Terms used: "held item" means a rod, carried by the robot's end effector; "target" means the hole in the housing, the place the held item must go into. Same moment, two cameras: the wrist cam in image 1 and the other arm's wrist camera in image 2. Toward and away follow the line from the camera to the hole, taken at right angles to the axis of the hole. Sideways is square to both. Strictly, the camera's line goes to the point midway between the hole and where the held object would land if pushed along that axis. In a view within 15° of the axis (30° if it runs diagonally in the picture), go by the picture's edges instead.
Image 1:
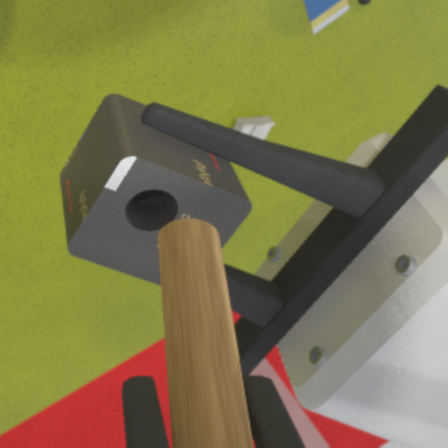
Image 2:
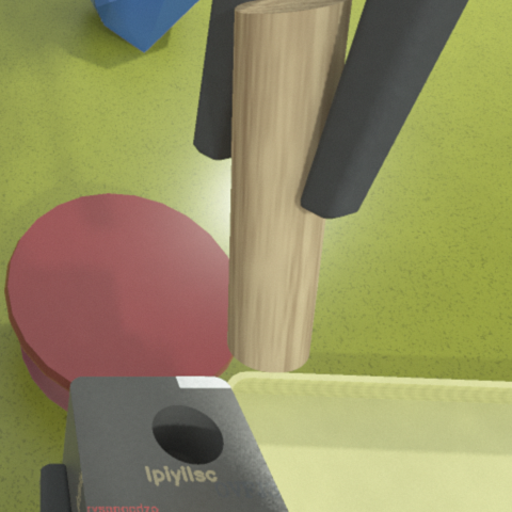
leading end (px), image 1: (188, 238)
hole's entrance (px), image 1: (151, 210)
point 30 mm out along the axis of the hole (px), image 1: (180, 310)
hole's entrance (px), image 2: (187, 433)
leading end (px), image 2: (267, 345)
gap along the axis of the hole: 20 mm
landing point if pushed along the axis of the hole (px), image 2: (237, 427)
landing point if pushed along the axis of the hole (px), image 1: (167, 178)

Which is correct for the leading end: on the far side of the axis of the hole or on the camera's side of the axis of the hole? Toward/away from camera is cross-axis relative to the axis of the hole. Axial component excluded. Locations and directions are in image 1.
camera's side

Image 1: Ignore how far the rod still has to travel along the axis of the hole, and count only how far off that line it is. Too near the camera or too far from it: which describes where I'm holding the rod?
Too near the camera.

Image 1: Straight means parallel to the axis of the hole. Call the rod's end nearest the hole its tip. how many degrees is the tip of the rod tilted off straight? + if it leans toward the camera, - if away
+6°

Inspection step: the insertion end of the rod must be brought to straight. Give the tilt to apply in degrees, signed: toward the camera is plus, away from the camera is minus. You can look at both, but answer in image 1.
-6°

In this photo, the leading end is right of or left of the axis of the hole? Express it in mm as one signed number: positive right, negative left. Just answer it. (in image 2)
7

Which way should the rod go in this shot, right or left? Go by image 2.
It should go left.
